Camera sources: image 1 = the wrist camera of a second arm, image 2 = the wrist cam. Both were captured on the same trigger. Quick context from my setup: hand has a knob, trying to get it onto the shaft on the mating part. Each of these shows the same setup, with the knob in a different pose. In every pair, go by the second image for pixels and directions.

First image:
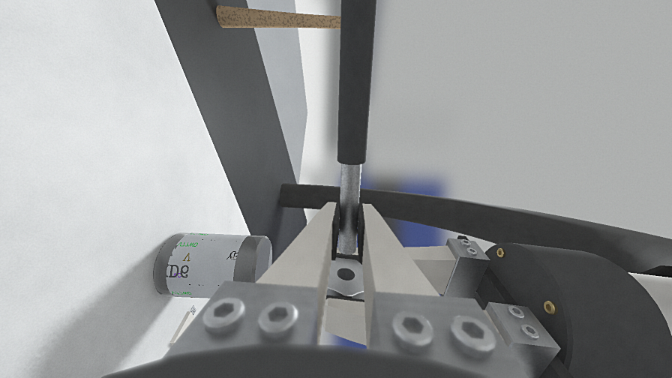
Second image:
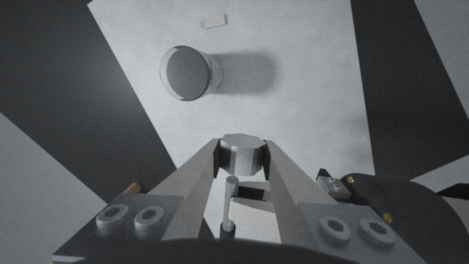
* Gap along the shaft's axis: 12.0 mm

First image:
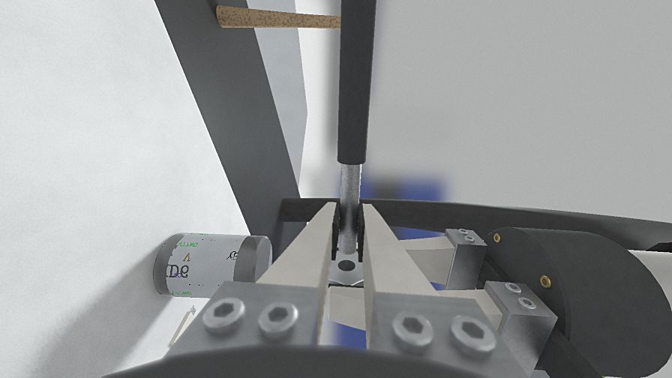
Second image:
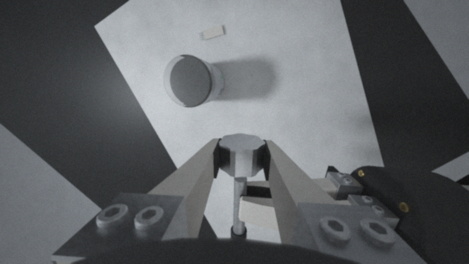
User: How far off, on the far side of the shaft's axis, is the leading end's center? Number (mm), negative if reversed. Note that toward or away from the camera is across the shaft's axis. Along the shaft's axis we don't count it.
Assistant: 0.0
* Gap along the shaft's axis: 9.8 mm

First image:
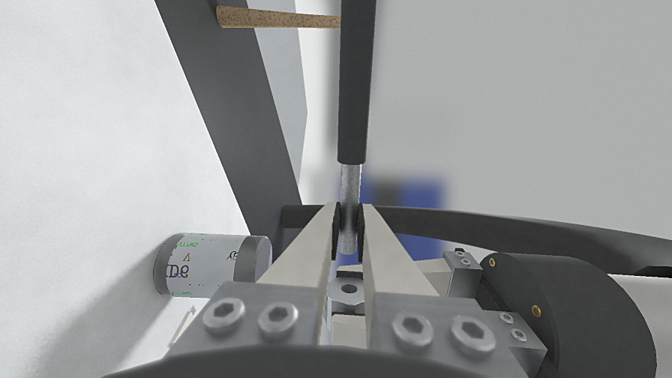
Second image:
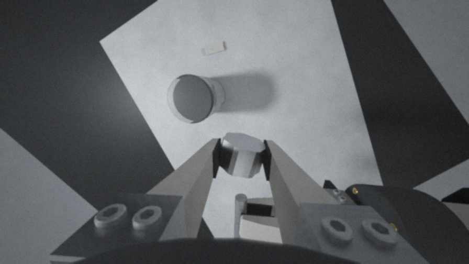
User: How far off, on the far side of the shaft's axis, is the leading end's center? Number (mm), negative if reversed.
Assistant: -2.0
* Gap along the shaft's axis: 27.2 mm

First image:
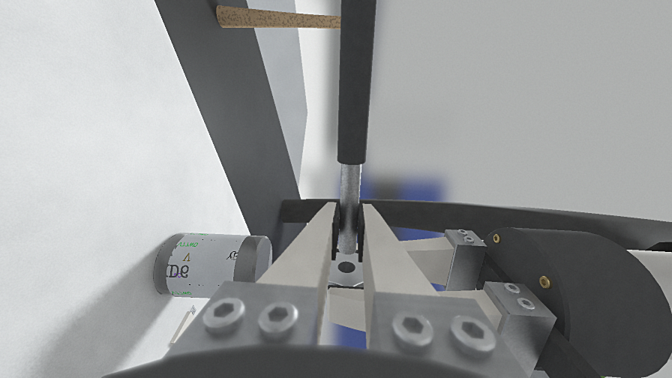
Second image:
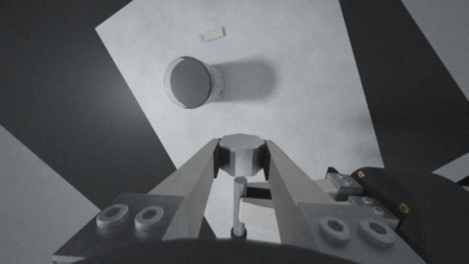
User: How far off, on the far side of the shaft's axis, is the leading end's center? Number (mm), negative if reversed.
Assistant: 0.0
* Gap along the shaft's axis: 10.8 mm

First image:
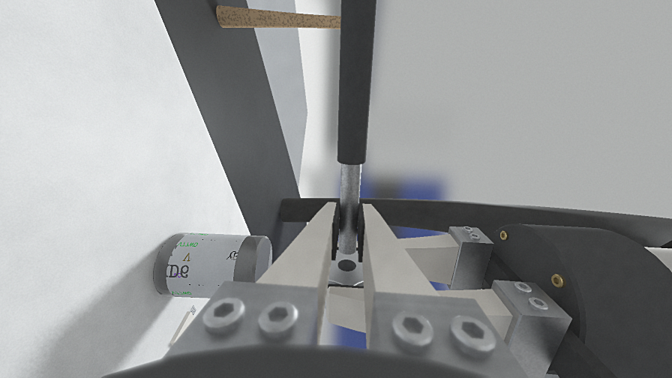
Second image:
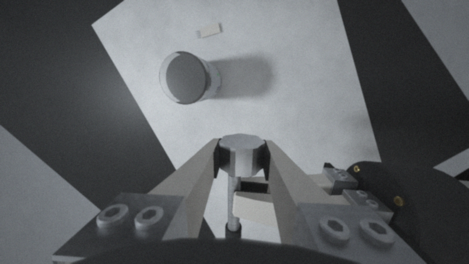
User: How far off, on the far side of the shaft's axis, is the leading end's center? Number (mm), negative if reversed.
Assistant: -0.2
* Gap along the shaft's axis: 6.4 mm
